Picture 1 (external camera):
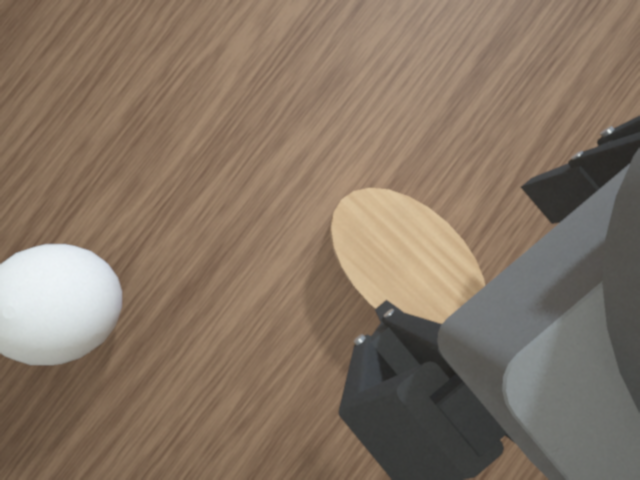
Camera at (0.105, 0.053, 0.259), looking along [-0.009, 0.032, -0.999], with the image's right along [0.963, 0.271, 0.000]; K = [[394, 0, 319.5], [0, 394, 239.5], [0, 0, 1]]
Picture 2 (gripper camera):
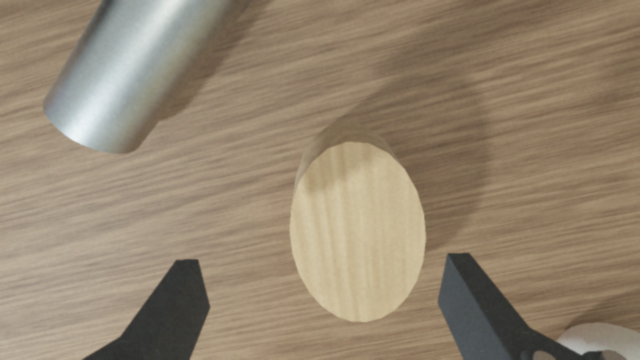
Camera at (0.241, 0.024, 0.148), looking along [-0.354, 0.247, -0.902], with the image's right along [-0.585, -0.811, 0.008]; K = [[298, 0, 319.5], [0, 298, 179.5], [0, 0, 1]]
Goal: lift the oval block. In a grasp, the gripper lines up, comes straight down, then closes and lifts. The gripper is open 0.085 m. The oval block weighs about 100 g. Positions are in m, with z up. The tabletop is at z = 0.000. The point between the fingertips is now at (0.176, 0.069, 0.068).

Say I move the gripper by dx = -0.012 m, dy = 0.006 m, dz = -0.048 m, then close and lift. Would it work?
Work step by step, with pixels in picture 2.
Open fingertips: (245, 234) and (407, 231)
Their height above the table: 0.020 m
Way in: a finger hits the oval block at (417, 226).
Answer: No.
